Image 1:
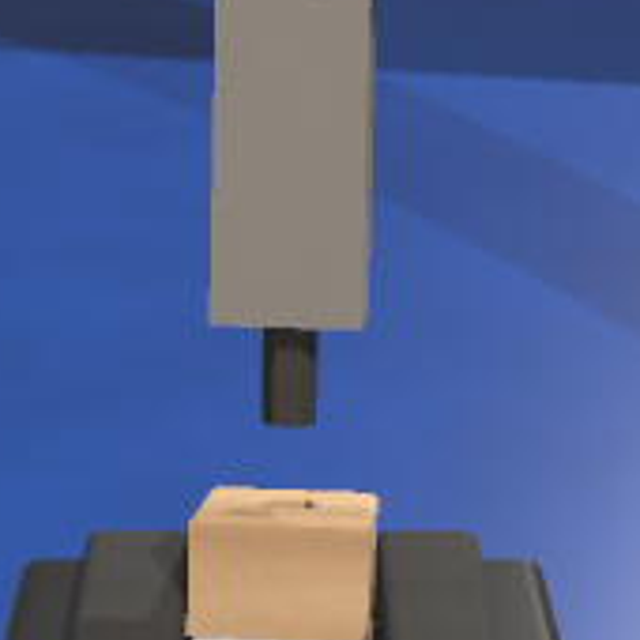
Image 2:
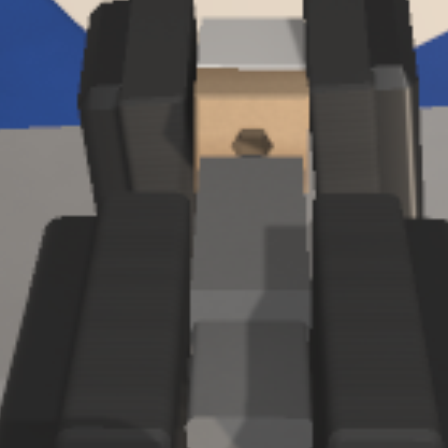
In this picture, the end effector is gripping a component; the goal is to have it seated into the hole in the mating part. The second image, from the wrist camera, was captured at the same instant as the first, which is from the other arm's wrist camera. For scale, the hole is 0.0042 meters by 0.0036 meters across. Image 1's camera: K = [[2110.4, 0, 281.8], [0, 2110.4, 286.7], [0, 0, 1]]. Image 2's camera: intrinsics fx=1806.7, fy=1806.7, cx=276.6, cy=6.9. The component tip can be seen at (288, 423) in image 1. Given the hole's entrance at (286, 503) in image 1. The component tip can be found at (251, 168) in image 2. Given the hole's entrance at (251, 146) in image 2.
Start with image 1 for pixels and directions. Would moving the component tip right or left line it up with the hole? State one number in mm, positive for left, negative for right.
0

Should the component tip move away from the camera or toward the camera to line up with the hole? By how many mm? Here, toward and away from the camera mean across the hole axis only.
0 mm
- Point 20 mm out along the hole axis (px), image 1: (293, 193)
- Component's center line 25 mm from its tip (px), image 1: (297, 31)
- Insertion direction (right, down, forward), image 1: [-0.02, 1.00, 0.08]
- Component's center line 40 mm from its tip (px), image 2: (249, 386)
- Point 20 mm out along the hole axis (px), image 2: (250, 236)
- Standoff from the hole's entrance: 5 mm
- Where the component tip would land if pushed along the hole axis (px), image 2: (251, 146)
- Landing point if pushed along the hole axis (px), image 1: (286, 503)
